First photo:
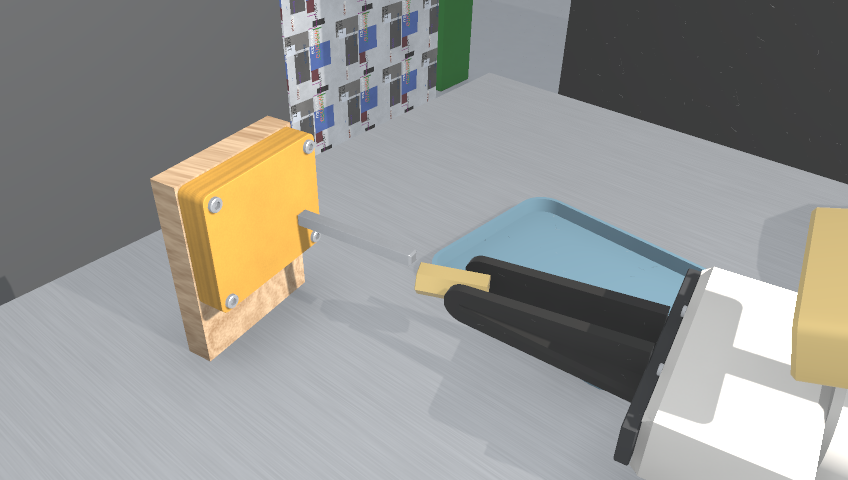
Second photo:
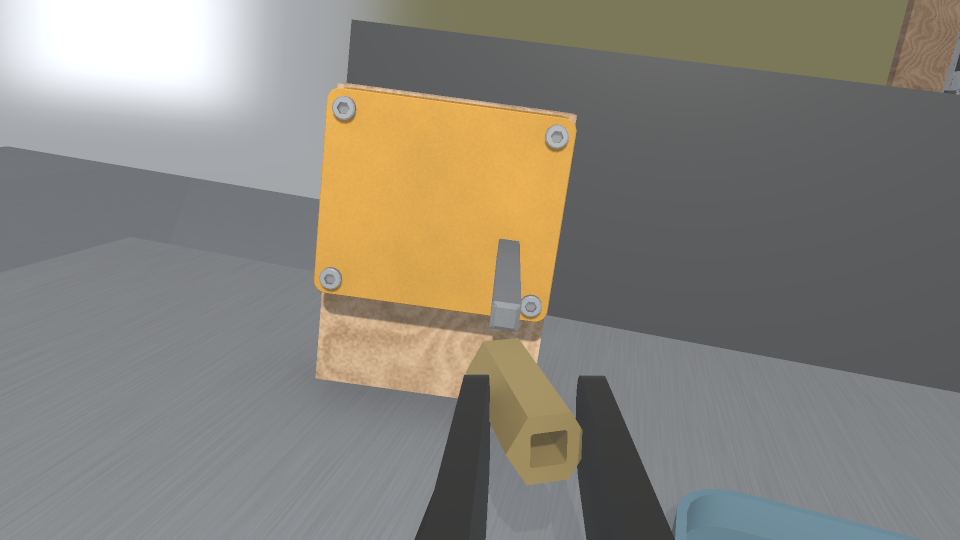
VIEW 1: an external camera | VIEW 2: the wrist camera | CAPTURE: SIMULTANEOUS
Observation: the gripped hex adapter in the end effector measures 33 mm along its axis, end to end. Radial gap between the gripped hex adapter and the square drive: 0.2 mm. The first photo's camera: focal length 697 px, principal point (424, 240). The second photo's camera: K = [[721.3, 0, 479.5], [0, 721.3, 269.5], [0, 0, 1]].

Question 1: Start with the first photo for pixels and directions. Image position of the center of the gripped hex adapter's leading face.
(418, 277)
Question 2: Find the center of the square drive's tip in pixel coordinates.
(413, 258)
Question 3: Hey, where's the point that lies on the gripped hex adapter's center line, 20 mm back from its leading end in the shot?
(459, 285)
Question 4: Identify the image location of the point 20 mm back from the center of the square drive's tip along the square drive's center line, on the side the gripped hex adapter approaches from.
(451, 272)
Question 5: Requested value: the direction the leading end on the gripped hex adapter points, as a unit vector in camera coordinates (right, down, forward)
[-0.97, -0.18, 0.17]
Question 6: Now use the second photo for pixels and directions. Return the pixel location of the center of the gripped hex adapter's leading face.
(500, 367)
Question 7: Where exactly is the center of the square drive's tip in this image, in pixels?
(505, 317)
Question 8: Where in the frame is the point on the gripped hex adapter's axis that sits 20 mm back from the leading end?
(526, 412)
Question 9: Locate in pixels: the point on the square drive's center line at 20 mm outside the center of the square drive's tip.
(503, 351)
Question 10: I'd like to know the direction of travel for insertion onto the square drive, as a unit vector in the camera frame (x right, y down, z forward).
[0.05, -0.25, 0.97]
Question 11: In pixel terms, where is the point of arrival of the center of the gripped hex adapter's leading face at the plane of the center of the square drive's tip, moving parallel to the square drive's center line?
(500, 363)
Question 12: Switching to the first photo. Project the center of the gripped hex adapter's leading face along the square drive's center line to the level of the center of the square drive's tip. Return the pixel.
(413, 276)
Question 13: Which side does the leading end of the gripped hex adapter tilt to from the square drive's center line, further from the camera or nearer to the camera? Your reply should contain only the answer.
nearer
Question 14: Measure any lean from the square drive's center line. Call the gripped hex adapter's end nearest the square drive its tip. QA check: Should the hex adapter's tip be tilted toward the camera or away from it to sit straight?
The tip should be tilted 13° away from the camera.
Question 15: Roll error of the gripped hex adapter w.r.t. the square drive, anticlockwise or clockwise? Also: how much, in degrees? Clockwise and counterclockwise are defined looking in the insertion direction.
8° anticlockwise
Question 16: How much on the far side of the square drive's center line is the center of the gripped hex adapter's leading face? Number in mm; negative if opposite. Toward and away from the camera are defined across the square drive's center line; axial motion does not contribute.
7.4
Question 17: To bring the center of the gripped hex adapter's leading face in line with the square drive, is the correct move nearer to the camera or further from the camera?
nearer
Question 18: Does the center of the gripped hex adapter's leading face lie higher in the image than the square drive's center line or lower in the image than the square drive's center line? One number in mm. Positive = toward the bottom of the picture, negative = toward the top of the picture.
7.7
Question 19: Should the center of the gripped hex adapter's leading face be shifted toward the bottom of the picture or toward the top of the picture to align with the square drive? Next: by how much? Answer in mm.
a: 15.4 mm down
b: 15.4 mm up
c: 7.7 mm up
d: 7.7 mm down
c
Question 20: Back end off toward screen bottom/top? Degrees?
Toward screen top, 10°
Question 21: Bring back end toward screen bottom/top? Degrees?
Toward screen bottom, 10°
